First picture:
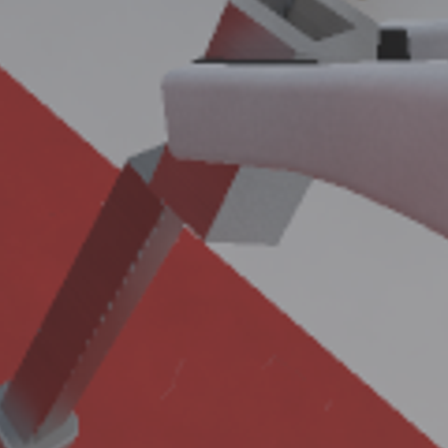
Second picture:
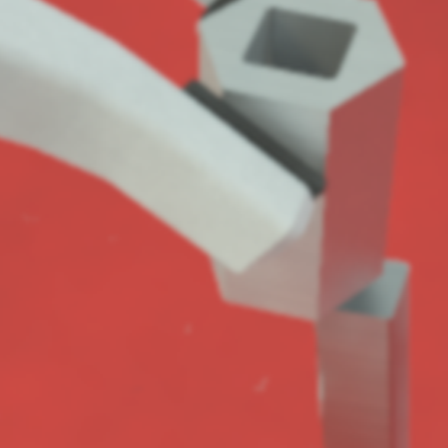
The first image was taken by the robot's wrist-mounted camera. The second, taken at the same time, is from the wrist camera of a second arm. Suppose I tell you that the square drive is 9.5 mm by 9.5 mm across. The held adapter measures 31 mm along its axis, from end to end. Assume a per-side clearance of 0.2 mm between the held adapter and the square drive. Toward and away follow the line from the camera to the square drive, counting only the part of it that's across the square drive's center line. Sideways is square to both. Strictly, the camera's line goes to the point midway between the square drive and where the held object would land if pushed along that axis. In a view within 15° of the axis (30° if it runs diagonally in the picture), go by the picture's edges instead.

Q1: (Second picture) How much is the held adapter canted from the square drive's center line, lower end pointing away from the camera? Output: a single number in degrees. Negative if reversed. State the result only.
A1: 1

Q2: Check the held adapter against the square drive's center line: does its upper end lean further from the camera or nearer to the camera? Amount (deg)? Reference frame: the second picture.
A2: nearer, 1°

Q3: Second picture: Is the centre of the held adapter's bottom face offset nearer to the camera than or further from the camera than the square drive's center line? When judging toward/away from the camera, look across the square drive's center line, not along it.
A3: further

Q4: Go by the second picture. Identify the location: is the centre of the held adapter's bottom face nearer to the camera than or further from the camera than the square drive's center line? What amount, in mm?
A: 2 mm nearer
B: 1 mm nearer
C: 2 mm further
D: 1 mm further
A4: C

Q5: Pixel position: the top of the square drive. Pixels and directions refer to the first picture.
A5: [168, 172]

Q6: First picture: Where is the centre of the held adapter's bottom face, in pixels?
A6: [218, 194]

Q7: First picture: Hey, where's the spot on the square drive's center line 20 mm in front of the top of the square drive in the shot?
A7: [225, 71]

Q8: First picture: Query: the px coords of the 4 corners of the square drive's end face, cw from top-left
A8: [125, 158], [168, 141], [210, 186], [168, 206]

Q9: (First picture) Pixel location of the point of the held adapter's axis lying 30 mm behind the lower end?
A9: [303, 17]

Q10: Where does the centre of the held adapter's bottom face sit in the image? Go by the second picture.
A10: [292, 256]

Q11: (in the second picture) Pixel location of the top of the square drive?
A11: [361, 284]

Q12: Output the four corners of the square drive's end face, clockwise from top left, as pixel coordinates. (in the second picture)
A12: [332, 251], [410, 263], [391, 319], [311, 306]

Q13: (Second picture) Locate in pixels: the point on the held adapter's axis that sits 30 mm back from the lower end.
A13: [300, 49]

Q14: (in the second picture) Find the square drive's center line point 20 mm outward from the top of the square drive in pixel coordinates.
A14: [356, 153]

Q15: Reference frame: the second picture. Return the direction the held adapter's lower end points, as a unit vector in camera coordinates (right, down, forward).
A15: [-0.06, 0.65, 0.75]

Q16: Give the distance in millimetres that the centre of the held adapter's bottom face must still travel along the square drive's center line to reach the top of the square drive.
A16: 4 mm

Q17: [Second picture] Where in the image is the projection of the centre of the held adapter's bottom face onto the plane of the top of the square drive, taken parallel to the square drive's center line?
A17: [294, 278]

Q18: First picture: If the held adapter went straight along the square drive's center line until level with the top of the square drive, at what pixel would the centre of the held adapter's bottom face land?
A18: [207, 211]

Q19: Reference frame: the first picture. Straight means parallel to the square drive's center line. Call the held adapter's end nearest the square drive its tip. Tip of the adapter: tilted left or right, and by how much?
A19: Right by 5°

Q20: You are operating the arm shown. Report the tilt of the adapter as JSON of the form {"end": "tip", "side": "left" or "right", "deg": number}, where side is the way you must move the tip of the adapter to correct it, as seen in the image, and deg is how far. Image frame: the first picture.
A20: {"end": "tip", "side": "left", "deg": 5}

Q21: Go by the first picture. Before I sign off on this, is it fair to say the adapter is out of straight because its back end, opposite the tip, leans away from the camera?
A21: Yes

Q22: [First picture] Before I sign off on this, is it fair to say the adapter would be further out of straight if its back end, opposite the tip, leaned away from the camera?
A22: Yes
